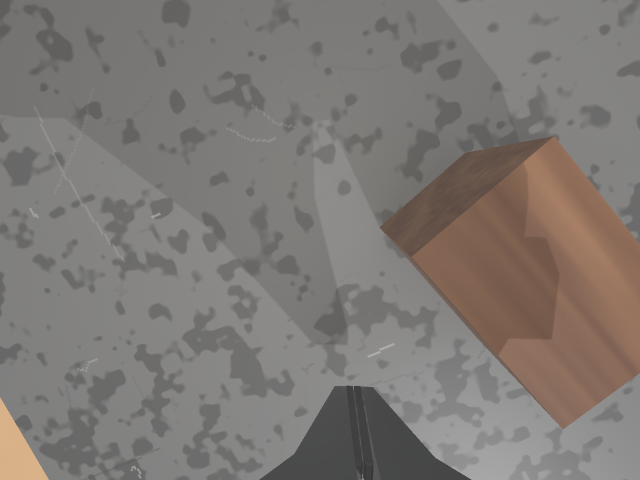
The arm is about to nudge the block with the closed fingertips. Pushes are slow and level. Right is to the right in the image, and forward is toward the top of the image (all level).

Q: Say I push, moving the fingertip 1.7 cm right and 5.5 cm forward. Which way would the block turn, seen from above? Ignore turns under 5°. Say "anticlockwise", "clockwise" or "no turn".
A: clockwise

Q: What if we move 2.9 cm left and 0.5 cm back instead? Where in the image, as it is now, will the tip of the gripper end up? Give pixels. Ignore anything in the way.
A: (256, 405)

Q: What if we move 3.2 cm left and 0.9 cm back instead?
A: (244, 418)
